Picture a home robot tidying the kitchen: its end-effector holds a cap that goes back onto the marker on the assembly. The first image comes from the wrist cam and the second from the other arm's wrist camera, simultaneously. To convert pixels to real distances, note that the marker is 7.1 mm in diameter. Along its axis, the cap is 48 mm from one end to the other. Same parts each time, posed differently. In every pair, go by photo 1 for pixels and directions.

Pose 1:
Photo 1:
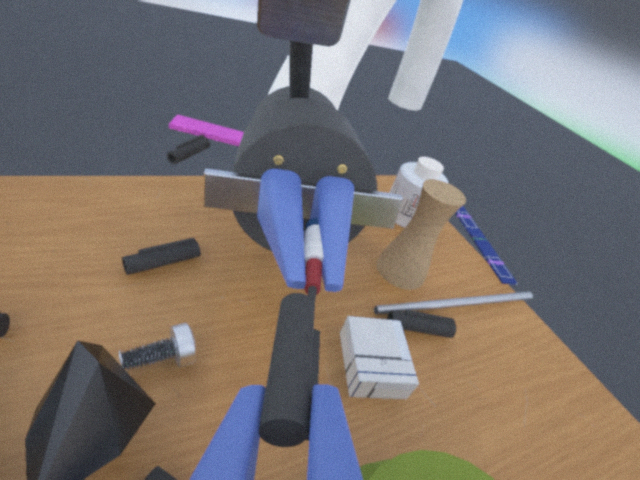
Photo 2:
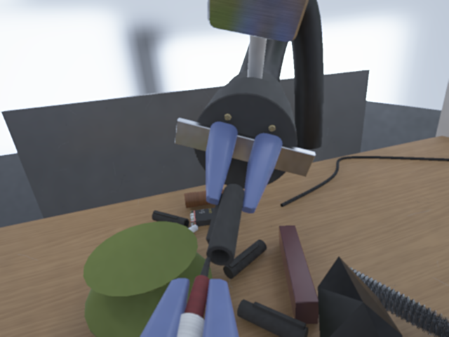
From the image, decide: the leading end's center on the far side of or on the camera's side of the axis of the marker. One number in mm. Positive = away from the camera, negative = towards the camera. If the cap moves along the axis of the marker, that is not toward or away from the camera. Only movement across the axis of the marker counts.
-2
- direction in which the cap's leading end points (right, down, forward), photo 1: [0.02, -0.54, 0.84]

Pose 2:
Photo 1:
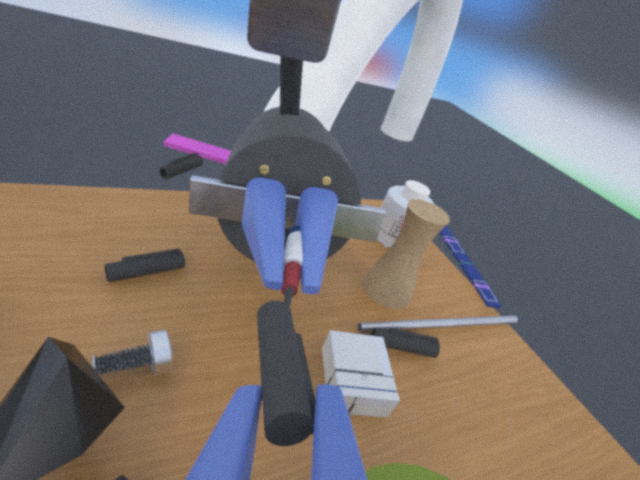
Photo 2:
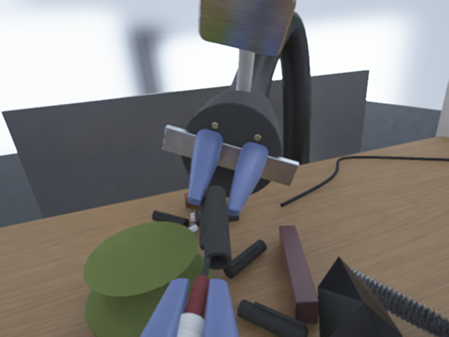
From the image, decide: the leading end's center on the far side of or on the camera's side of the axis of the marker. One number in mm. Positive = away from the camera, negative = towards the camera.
3
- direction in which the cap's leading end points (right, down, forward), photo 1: [-0.19, -0.45, 0.87]

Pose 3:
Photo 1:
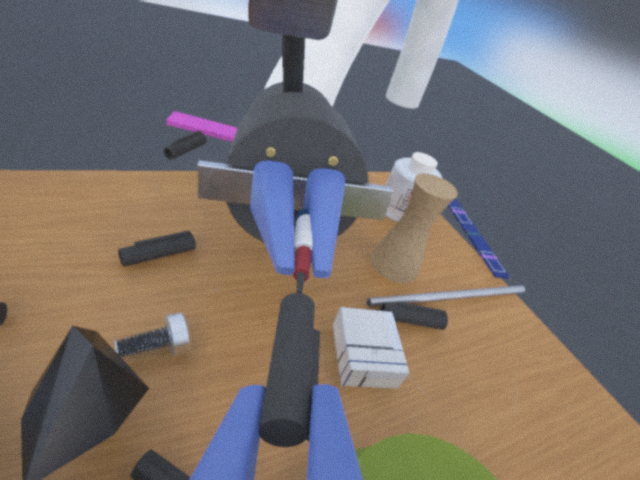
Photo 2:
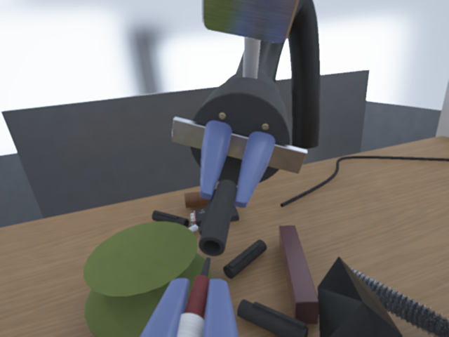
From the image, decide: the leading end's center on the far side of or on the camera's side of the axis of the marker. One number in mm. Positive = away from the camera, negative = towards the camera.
0
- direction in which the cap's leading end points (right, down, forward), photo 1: [0.02, -0.54, 0.84]

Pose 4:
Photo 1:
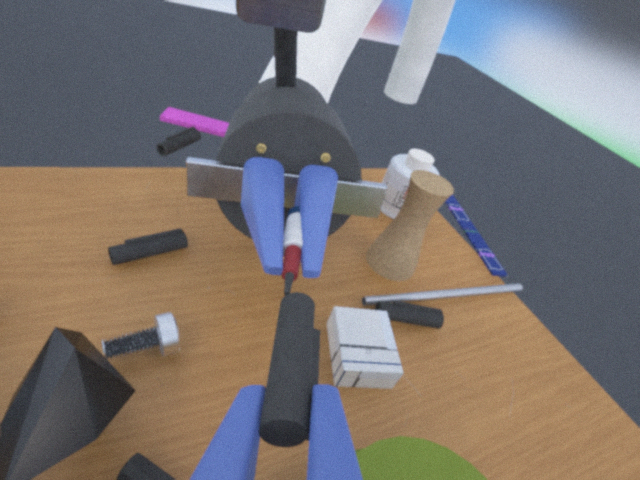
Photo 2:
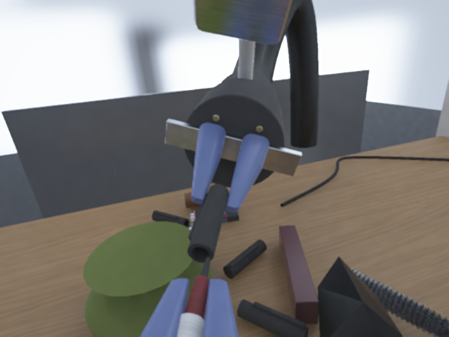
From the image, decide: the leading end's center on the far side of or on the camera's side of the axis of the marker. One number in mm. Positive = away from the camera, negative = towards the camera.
1
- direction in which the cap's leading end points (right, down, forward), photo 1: [0.02, -0.55, 0.84]

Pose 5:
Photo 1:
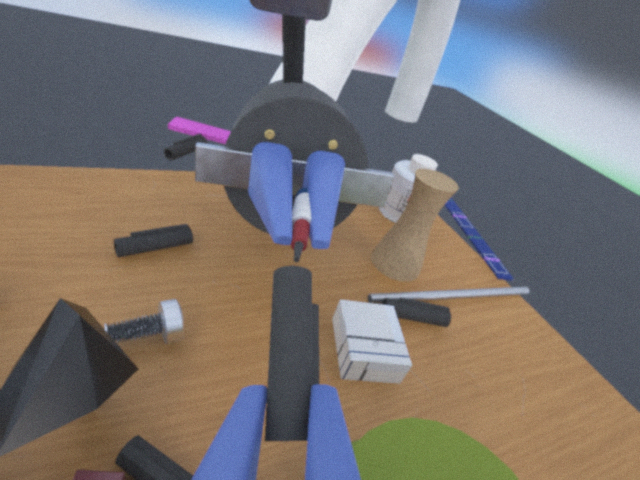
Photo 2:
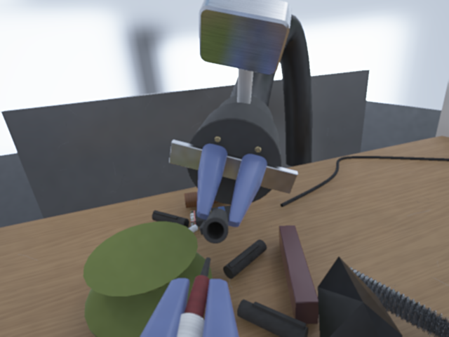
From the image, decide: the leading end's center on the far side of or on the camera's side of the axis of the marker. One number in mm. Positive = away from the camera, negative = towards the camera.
-4
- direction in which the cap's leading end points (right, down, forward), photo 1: [-0.01, -0.89, 0.45]
